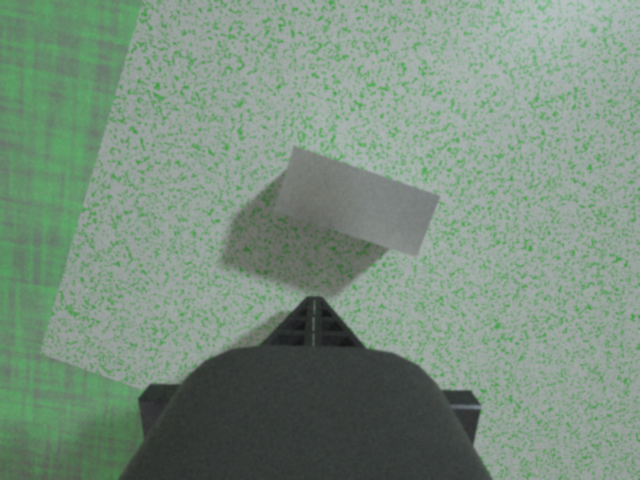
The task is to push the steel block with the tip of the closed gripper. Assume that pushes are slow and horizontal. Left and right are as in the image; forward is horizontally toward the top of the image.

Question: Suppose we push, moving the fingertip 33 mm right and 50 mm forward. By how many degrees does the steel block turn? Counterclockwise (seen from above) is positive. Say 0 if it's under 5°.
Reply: 32

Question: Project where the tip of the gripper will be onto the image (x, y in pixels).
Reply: (379, 210)

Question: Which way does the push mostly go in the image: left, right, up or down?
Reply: up

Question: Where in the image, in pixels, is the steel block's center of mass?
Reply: (352, 202)
